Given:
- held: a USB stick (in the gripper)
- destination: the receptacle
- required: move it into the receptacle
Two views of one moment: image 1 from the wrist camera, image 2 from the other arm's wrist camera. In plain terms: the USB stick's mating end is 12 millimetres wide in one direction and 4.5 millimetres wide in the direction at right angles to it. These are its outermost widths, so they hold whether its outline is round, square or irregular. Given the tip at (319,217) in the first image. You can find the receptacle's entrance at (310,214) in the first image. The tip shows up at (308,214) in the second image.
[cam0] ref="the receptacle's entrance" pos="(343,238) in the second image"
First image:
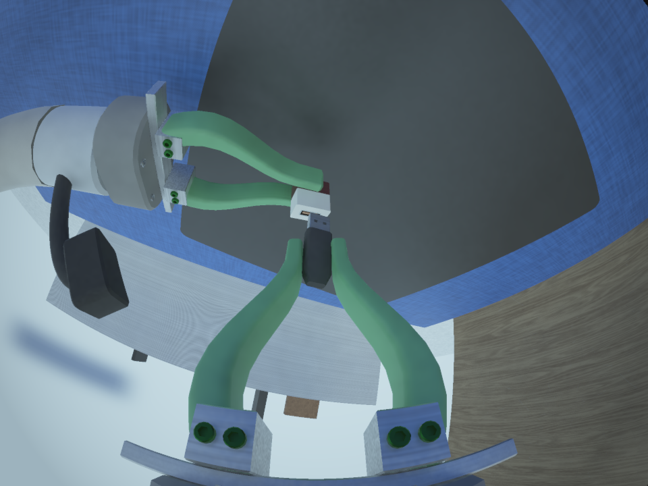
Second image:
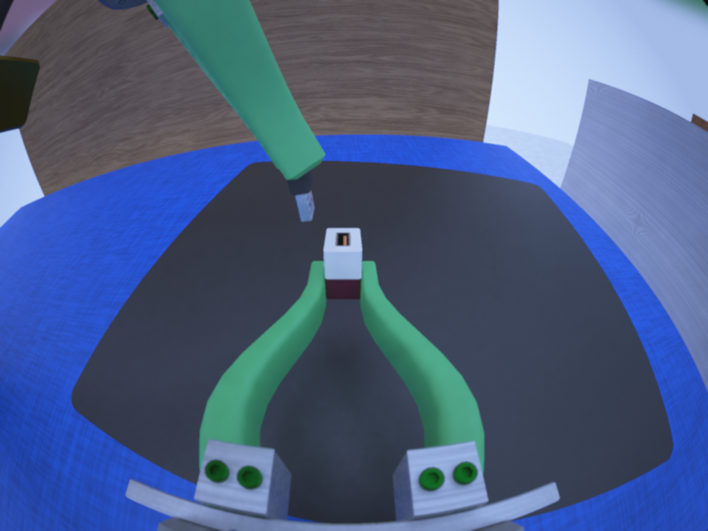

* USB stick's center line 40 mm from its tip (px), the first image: (316,278)
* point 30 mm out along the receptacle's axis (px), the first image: (309,256)
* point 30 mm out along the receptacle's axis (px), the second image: (342,170)
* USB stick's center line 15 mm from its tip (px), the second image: (301,181)
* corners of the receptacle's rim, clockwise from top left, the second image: (337,233), (348,233), (348,245), (337,245)
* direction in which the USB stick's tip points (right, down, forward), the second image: [0.13, 0.78, 0.61]
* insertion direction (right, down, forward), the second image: [0.00, 0.85, 0.53]
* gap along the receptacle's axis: 11.1 mm
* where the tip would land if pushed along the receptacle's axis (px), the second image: (309,238)
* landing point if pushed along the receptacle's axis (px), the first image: (318,201)
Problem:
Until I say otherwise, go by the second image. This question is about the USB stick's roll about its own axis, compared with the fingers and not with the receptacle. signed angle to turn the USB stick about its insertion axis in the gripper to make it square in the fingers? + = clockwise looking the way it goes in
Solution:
-22°
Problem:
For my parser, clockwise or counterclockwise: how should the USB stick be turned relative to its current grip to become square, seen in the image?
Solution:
counterclockwise
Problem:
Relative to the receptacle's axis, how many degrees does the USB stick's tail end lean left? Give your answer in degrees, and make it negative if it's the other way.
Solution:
+8
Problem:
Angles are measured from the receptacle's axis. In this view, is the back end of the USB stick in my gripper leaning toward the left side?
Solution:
Yes
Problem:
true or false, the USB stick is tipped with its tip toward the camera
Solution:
false
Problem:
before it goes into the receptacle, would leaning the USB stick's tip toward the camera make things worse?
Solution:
no
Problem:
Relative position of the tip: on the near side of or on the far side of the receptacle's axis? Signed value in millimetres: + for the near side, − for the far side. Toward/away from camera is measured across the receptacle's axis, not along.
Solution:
-1.6
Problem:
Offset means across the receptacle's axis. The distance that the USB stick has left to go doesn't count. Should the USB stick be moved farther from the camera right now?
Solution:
No
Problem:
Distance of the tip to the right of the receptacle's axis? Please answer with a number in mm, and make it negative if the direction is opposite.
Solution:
-14.4
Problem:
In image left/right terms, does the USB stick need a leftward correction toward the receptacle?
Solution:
No
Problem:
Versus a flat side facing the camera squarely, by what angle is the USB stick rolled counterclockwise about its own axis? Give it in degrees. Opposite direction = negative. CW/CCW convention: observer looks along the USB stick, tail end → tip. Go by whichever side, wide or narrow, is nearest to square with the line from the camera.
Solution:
-12
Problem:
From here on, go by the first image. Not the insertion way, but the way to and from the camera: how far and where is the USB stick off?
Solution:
13.4 mm too close to the camera
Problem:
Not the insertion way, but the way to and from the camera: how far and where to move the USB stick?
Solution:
13.4 mm farther from the camera
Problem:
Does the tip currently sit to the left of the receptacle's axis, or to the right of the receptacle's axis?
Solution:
right
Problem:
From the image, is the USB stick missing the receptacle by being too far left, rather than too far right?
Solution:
No
